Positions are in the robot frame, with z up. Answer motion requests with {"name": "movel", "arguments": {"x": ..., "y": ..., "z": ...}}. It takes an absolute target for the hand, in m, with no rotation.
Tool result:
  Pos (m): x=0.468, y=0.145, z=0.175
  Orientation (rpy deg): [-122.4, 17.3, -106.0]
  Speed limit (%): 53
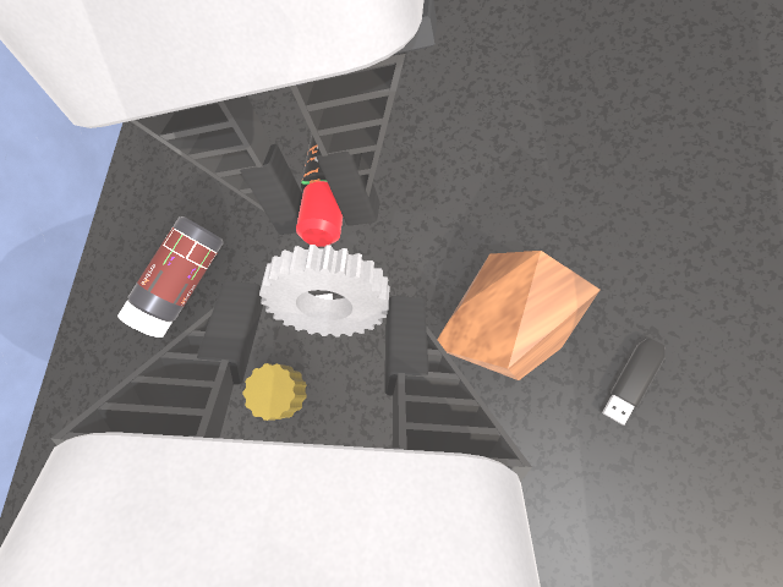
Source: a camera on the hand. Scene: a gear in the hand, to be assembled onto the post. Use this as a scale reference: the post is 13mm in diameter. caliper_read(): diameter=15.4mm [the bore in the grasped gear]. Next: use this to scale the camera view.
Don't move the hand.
{"name": "movel", "arguments": {"x": 0.468, "y": 0.145, "z": 0.175}}
